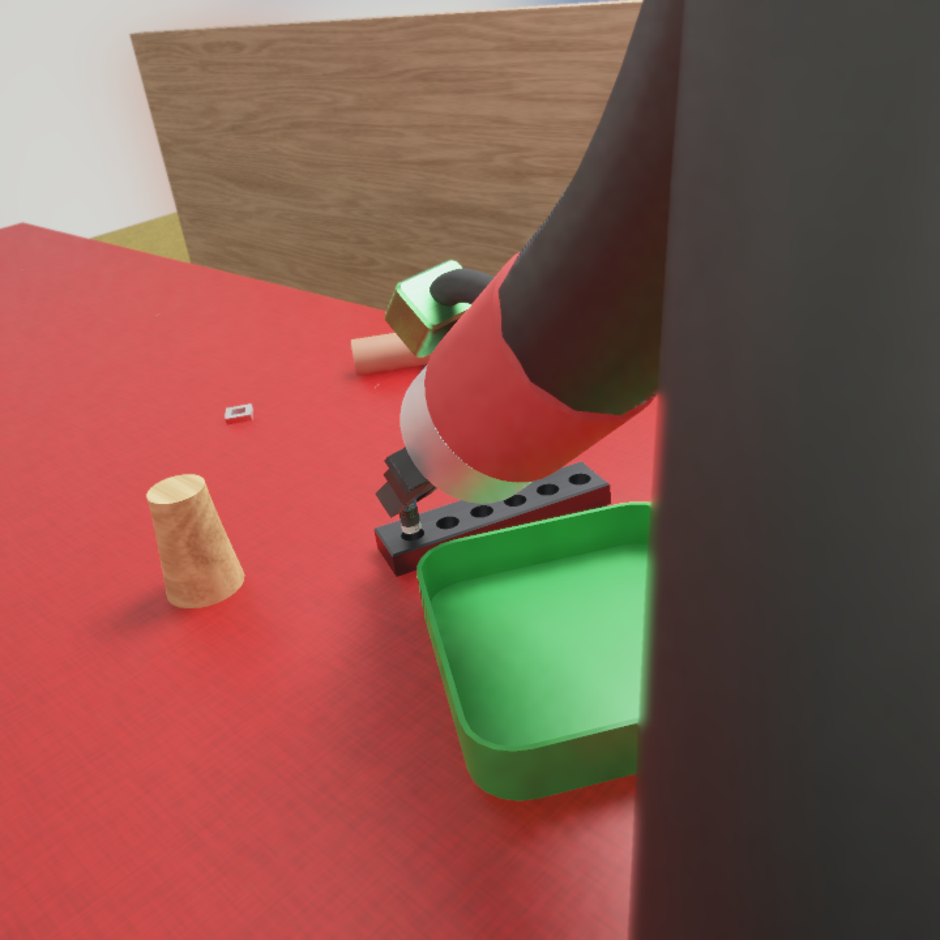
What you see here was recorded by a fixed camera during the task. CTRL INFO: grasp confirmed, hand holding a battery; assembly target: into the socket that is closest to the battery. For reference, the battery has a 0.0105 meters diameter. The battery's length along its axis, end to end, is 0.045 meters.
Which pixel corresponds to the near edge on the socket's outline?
(413, 540)
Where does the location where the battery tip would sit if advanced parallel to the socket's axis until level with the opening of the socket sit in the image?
(412, 533)
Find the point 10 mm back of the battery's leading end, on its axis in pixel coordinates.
(408, 513)
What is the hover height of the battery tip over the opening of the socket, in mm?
3.4 mm
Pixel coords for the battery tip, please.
(411, 528)
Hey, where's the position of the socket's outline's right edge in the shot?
(424, 532)
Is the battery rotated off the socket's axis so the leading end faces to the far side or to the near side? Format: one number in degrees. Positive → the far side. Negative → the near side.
+2
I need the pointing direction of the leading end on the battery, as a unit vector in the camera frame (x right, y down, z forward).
[0.13, 0.85, 0.51]
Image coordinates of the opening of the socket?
(412, 534)
